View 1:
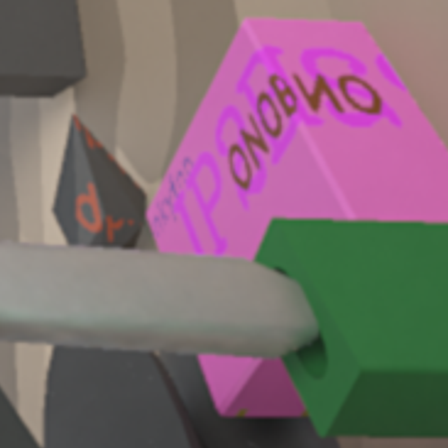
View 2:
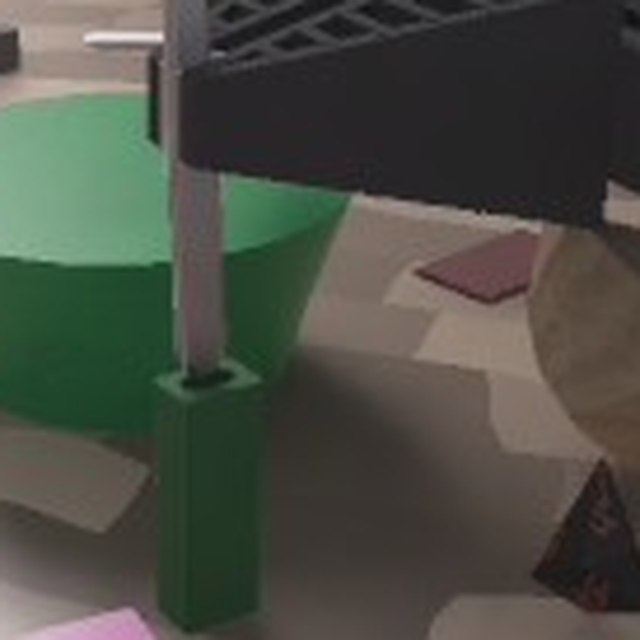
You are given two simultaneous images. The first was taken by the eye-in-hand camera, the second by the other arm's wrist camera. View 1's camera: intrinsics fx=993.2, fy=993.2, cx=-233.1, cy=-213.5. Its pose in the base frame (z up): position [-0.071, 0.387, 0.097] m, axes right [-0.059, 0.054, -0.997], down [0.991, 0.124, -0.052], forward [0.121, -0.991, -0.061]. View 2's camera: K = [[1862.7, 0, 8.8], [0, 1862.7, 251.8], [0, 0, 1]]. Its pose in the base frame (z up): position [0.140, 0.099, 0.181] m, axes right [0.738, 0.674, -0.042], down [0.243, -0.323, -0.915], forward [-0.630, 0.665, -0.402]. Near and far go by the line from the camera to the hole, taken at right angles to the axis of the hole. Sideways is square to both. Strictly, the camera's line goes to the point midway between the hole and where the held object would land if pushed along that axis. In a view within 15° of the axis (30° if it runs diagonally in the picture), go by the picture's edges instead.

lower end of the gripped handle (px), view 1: [303, 309]
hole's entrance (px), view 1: [296, 321]
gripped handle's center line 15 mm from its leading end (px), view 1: [130, 298]
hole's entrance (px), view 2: [207, 379]
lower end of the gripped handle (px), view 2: [202, 372]
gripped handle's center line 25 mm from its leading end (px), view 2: [195, 229]
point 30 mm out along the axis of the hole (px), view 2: [208, 203]
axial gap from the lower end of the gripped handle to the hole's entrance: 0.3 mm
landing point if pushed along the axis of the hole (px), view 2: [202, 373]
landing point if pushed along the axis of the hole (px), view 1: [306, 309]
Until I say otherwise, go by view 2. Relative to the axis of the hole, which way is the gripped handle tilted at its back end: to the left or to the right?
left
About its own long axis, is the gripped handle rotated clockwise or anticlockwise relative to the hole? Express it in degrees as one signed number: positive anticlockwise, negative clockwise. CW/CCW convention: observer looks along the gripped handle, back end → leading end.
-4
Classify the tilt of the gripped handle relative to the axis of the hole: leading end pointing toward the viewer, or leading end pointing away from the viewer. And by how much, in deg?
2° away
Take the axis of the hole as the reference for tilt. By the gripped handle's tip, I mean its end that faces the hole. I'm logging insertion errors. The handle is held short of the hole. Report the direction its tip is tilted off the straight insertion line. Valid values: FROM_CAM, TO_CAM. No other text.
FROM_CAM
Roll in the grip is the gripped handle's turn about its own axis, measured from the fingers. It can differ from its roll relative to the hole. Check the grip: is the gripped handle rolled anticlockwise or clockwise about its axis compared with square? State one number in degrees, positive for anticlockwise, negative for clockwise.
0
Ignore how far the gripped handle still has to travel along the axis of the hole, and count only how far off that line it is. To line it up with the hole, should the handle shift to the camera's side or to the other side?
the camera's side
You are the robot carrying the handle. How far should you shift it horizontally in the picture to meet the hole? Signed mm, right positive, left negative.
+0.8 mm
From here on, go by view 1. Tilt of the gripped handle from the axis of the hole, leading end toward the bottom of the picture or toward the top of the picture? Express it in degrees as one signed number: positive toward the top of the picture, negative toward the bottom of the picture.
-2
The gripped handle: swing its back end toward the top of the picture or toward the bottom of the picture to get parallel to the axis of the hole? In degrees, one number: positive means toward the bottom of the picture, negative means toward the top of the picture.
2
